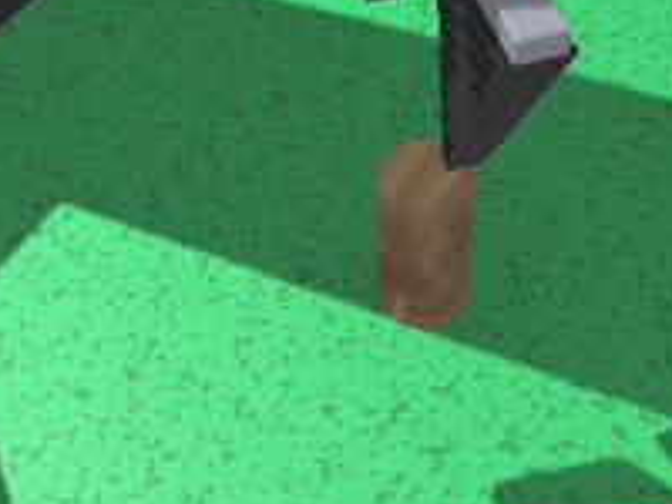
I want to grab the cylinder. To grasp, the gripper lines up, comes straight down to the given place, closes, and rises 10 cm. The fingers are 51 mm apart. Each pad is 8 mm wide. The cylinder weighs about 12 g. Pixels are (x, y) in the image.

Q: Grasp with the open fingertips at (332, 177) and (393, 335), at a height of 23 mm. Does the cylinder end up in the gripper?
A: No
